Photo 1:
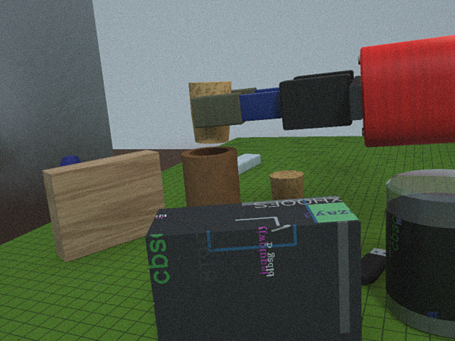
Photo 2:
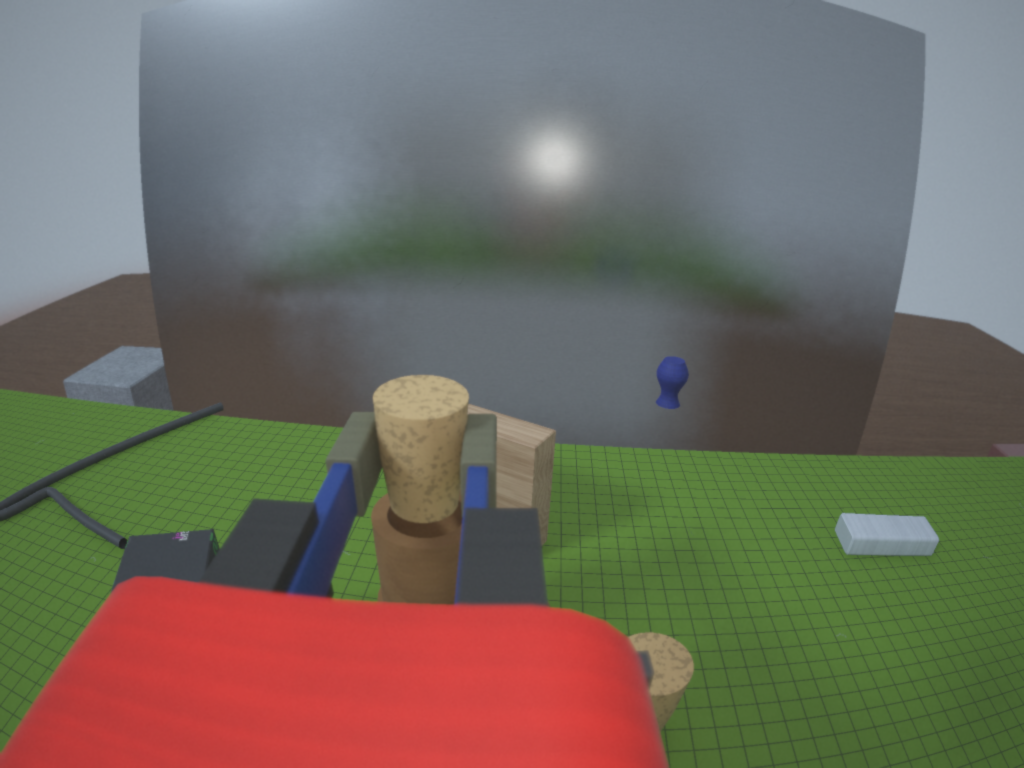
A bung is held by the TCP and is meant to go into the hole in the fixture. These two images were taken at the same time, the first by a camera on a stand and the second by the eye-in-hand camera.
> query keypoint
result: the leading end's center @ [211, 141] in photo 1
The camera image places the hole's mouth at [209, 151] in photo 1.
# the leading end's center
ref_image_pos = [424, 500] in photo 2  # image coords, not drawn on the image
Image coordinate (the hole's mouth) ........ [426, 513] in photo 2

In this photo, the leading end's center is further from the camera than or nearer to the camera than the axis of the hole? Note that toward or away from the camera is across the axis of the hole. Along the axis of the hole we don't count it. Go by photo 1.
Nearer

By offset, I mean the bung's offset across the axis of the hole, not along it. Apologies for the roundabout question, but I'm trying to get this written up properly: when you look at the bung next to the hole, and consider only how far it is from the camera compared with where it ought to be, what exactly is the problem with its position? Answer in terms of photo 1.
It's too close to the camera

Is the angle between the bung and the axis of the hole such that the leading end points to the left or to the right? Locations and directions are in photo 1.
Left

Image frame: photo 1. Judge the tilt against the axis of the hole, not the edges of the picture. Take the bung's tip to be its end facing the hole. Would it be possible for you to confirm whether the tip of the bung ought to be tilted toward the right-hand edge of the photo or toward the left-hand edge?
It ought to be tilted toward the right-hand edge.
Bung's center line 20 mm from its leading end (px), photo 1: [211, 111]
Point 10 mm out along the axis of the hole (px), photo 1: [207, 137]
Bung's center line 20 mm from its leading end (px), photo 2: [422, 451]
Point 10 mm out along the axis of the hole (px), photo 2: [425, 489]
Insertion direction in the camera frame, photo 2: [-0.04, 0.92, 0.39]
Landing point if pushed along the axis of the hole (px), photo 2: [425, 518]
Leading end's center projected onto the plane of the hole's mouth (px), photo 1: [212, 151]
